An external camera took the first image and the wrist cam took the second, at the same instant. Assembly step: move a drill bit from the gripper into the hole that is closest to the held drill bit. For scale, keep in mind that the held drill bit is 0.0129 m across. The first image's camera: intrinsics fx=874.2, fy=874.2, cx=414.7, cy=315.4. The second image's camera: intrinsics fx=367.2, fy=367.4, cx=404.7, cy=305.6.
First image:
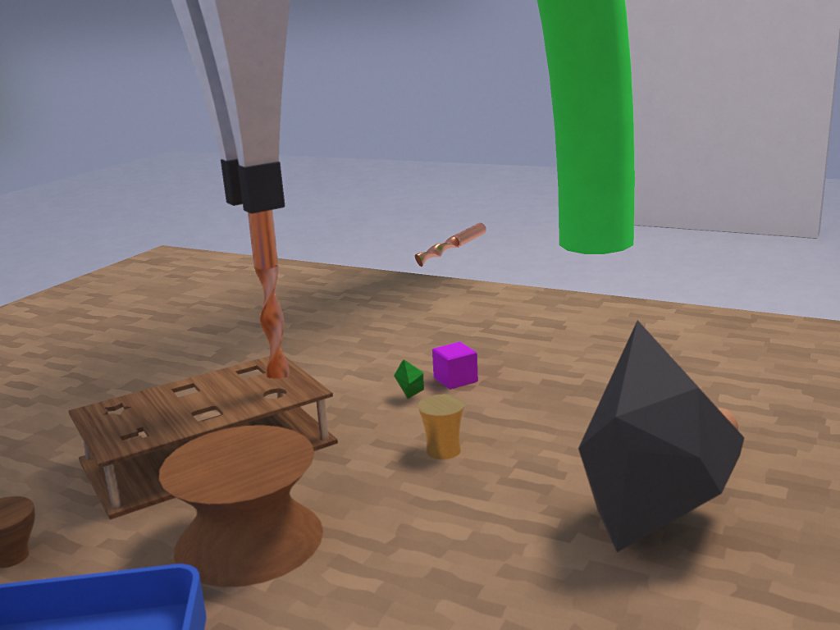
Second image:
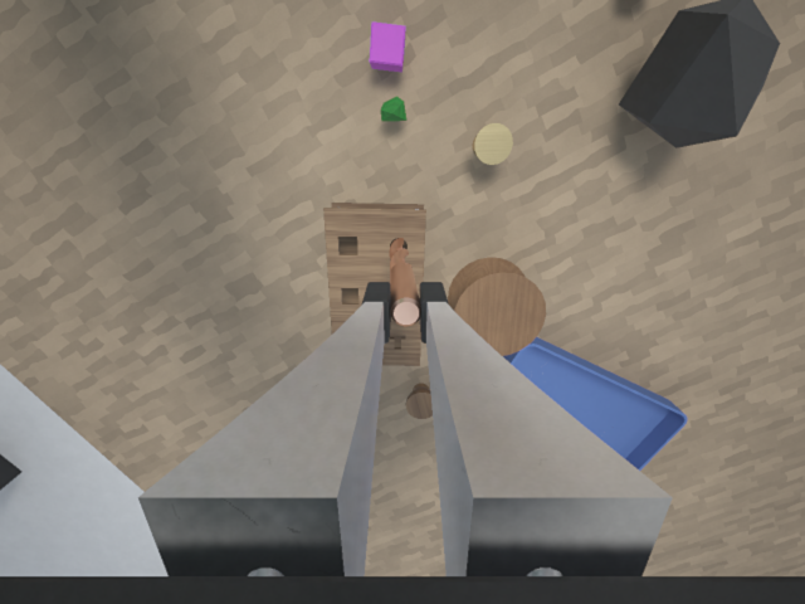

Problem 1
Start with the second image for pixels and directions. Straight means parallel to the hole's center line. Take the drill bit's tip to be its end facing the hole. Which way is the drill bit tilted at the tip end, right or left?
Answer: Left
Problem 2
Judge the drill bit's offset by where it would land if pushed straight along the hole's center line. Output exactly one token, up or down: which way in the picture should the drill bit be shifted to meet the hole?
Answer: down
